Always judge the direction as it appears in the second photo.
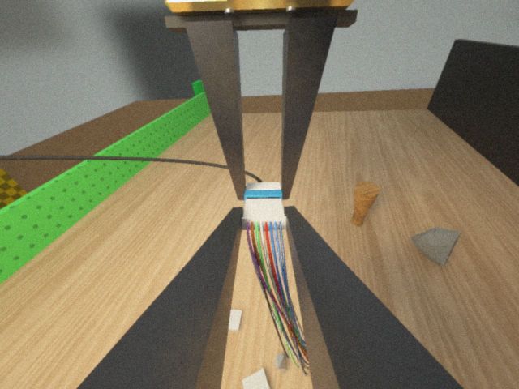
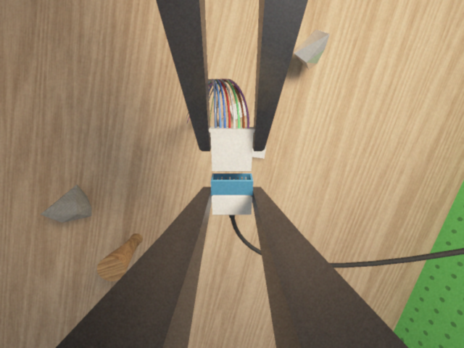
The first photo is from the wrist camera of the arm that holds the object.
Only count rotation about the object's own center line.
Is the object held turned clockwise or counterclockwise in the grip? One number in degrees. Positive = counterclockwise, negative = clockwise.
0

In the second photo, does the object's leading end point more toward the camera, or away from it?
Away
